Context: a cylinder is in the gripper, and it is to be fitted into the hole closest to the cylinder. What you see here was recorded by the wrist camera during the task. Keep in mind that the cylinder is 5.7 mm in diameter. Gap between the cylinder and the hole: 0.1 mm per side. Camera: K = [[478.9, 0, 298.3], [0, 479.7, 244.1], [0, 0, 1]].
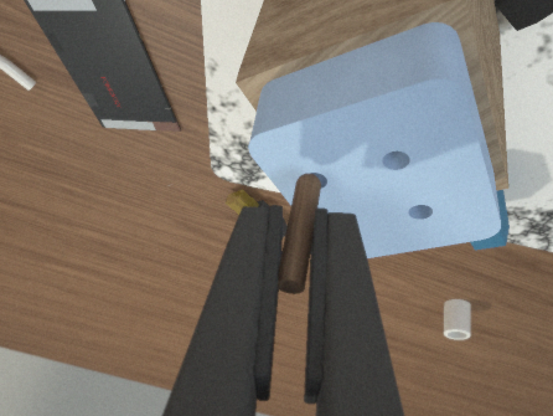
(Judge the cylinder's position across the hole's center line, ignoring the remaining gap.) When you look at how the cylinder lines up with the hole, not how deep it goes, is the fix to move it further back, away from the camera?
Yes

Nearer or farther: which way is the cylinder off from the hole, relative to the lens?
Nearer

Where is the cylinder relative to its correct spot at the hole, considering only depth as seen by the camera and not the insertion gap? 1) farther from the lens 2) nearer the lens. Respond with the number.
2

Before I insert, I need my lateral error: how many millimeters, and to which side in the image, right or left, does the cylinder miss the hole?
1.3 mm, left

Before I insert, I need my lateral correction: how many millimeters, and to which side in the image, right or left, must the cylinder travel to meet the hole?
1.3 mm, right

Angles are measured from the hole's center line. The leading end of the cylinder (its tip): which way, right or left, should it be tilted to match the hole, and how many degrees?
Left, 2°
